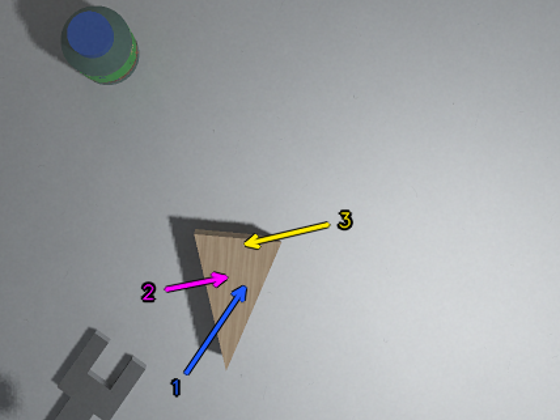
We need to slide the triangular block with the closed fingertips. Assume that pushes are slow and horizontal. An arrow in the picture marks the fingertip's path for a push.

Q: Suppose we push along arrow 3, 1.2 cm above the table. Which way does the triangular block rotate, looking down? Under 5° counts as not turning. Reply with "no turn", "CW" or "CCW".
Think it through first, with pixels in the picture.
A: The push goes from [327, 224] to [246, 243].
In the picture, it goes mostly left.
The center of mass is at [232, 277].
The push's line passes above the center of mass.
Pushing left, above the center of mass, turns it counterclockwise.
Answer: CCW
